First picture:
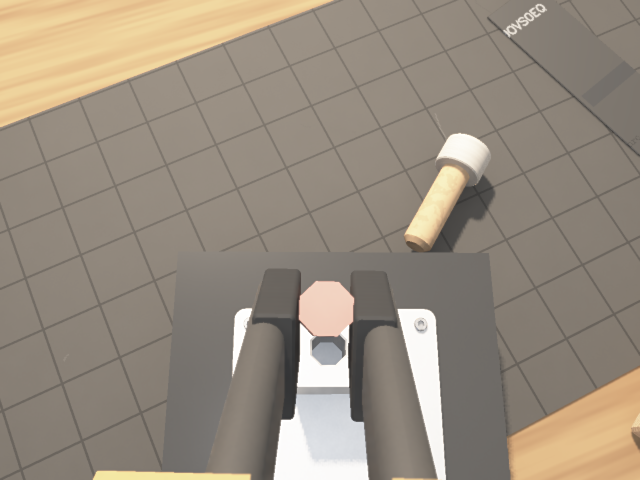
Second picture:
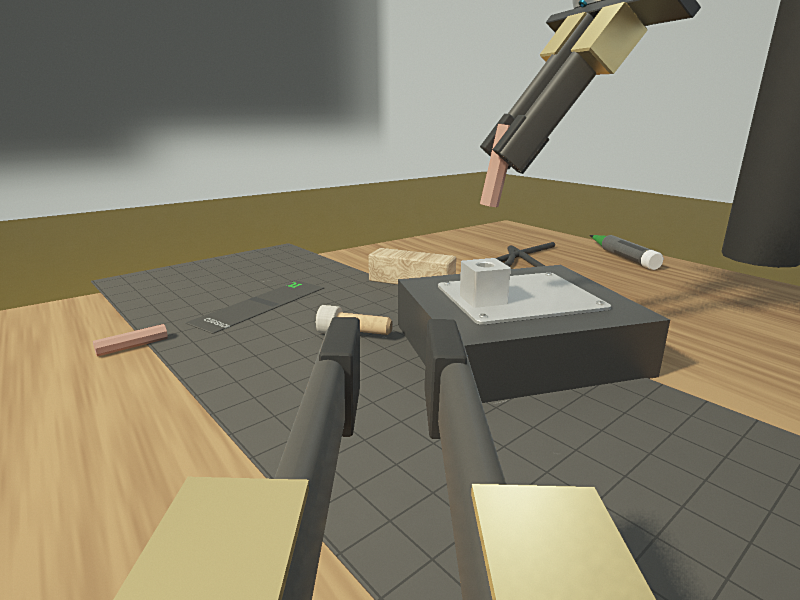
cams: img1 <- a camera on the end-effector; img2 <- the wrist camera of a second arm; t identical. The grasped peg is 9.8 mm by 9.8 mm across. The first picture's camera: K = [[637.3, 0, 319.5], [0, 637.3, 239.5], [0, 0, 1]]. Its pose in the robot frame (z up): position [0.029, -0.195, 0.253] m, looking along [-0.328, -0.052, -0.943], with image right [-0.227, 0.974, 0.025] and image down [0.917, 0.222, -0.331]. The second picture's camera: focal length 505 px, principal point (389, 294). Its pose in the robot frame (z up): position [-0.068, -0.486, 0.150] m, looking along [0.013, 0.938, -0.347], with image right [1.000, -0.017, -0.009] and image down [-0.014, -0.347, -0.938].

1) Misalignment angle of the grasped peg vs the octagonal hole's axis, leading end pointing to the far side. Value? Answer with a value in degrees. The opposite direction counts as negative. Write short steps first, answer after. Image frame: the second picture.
If it were straight, the grasped peg would be seen about 80° from end-on
It's seen about 84° from end-on
Its top leans 84 - 80 = 4° to the far side, so its leading end points to the near side
Final answer: -4
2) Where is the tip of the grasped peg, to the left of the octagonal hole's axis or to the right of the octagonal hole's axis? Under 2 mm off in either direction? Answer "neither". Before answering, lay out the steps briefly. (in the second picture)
Leading end at (489, 205), octagonal hole at (485, 264)
Gap along the axis ≈ 36.5 mm
Pushed straight in, it lands at (485, 266)
Its miss has a component of 0.2 px right
Scale that way ≈ 1.69 px/mm
Offset = 0.2 / 1.69 = 0.1 mm
Final answer: neither
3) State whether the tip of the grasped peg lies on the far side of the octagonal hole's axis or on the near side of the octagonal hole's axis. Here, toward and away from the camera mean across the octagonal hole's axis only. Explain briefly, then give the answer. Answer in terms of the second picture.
Leading end at (489, 205), octagonal hole at (485, 264)
Gap along the axis ≈ 36.5 mm
Pushed straight in, it lands at (485, 266)
Its miss has a component of 1.8 px to the near side
Scale that way ≈ 0.48 px/mm
Offset = 1.8 / 0.48 = 3.8 mm
Final answer: Near side
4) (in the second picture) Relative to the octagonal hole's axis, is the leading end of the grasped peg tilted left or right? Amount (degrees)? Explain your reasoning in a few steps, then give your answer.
Leading end at (489, 205)
30 mm back along its center line: (501, 151)
If it were straight, that would be at (492, 151)
The difference has a component of 9.4 px right
At about 1.85 px/mm, that's 9.4 / 1.85 = 5.1 mm
Its top leans asin(5.1 / 30) = 10° that way, so its leading end points left
Final answer: 10° left
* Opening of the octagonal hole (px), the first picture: (328, 347)
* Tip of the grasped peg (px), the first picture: (320, 316)
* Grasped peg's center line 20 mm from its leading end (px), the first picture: (323, 313)
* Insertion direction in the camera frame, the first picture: [-0.03, 0.33, 0.94]
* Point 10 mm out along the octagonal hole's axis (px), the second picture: (486, 248)
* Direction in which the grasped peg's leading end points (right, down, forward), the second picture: [-0.17, 0.94, 0.30]
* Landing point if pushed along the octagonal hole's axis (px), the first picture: (317, 342)
